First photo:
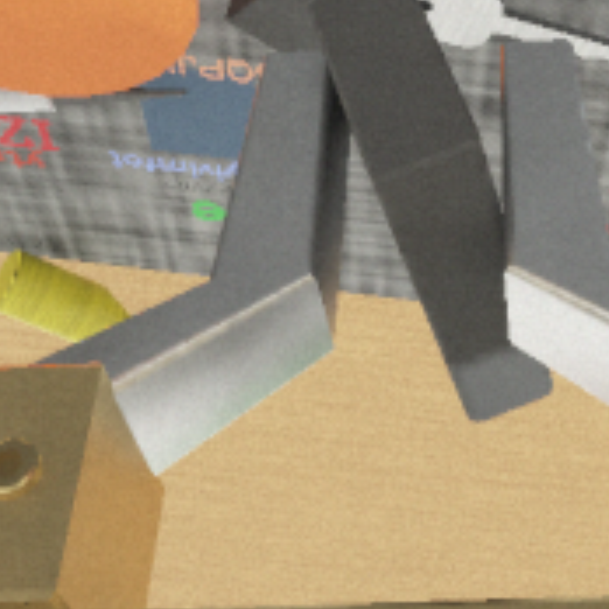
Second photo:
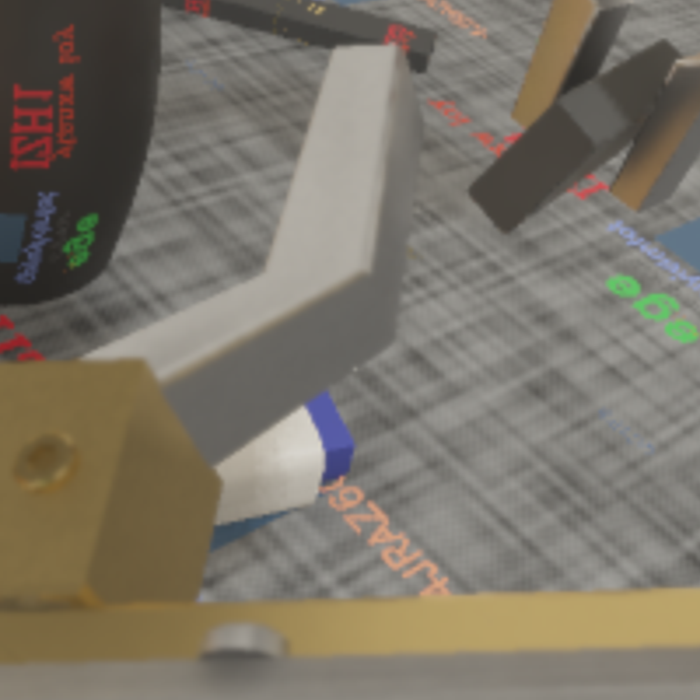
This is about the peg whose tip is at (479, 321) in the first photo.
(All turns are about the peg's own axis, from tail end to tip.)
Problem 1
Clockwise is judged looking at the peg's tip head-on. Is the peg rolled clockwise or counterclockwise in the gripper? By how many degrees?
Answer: clockwise, 18.0°
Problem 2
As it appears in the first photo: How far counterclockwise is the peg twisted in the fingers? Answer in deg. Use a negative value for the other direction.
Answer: 18.0
